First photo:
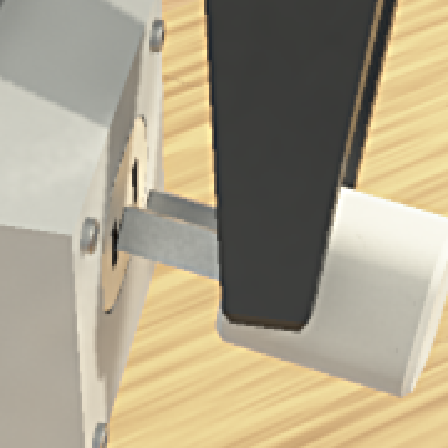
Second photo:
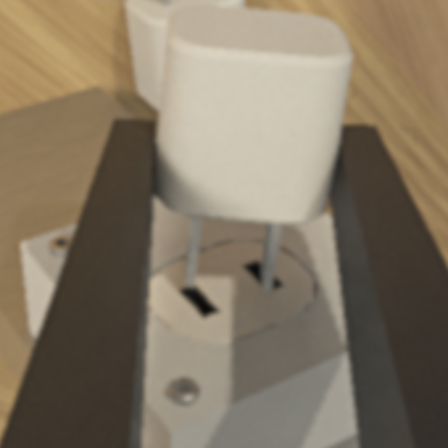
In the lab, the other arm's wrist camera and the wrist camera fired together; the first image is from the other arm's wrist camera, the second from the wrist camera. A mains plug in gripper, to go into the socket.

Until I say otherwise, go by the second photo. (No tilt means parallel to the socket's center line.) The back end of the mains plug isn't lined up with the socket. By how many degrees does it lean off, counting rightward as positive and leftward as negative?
+5°
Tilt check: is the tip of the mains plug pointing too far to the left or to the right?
left
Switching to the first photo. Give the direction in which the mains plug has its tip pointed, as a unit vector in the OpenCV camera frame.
[-0.94, -0.27, 0.23]
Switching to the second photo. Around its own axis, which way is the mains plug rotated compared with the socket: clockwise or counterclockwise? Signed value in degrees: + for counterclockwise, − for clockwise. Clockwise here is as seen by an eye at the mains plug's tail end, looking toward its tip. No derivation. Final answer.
-32
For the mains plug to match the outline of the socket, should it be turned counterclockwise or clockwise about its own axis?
Counterclockwise
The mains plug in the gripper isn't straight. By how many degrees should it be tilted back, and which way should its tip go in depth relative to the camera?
8°, tip away from the camera
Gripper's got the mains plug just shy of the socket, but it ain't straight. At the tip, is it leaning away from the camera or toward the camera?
Toward
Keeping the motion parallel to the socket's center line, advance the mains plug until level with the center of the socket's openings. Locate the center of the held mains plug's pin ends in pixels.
(227, 286)
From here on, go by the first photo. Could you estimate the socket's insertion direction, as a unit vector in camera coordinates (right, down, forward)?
[-0.98, -0.13, 0.17]
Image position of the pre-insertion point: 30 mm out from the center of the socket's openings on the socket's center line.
(337, 244)
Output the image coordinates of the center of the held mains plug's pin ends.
(133, 217)
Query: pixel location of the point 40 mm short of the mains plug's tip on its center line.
(407, 300)
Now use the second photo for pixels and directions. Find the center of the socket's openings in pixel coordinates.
(231, 288)
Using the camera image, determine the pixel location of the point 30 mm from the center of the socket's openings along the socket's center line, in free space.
(236, 135)
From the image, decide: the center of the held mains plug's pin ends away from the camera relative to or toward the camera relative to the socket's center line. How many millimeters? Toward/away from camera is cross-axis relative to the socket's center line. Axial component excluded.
Away, 0.5 mm
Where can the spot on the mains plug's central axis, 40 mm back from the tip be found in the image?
(256, 56)
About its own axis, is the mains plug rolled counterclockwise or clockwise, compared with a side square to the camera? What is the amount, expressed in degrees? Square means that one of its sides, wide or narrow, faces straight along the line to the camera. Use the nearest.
Counterclockwise, 5°
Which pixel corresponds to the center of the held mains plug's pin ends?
(227, 281)
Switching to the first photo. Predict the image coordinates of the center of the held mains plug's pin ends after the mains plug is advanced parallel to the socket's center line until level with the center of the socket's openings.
(125, 215)
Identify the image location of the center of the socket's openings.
(125, 213)
